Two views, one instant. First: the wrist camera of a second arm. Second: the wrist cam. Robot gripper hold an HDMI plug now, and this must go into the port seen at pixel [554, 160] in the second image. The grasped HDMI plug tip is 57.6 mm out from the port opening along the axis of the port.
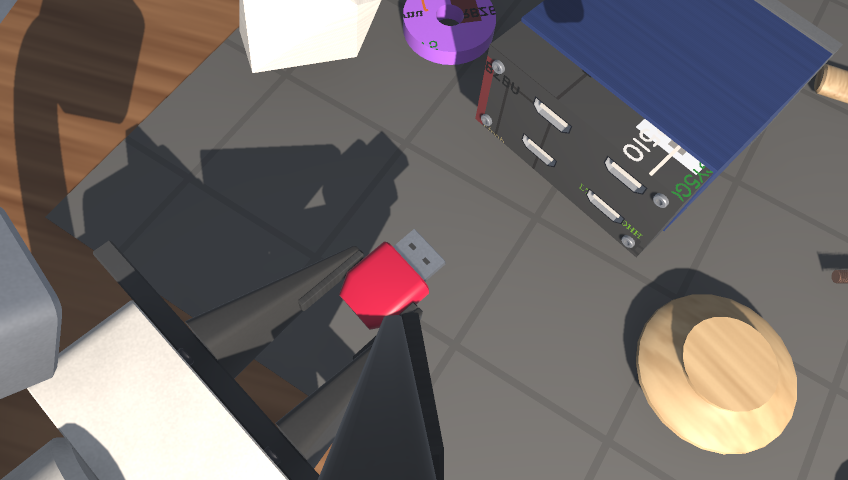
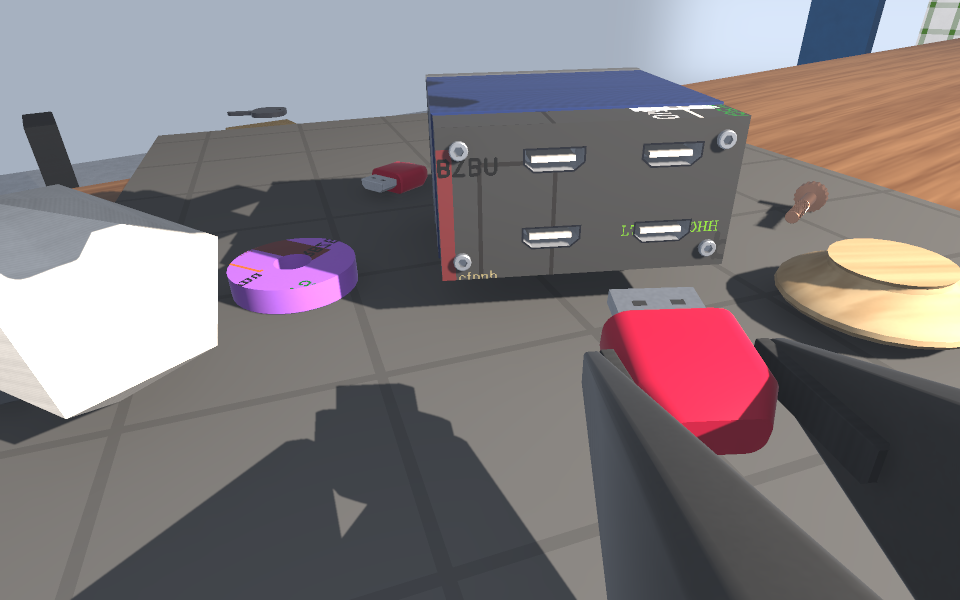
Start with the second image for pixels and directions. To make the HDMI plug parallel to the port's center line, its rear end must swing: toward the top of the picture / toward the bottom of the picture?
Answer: up

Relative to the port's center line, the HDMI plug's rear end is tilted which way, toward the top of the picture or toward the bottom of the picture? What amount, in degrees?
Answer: down, 7.6°

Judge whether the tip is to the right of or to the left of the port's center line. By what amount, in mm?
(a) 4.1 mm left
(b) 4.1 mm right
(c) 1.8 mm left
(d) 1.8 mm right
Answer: b

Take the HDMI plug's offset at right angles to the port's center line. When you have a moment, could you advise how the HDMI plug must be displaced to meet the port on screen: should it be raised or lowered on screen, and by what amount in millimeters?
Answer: Raised, 7.9 mm

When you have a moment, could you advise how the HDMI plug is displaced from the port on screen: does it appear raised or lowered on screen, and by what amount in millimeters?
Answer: Lowered, 7.9 mm
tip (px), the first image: [430, 246]
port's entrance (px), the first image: [551, 117]
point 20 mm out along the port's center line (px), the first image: [509, 152]
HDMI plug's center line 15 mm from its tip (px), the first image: [392, 279]
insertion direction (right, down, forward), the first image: [0.72, -0.62, 0.32]
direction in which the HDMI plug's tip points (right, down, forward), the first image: [0.75, -0.64, 0.18]
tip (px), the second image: [648, 298]
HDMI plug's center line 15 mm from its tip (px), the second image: [678, 358]
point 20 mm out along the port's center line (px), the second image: [573, 184]
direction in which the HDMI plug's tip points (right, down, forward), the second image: [-0.05, -0.59, 0.81]
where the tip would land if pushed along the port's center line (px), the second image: [568, 190]
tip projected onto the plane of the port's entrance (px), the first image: [555, 138]
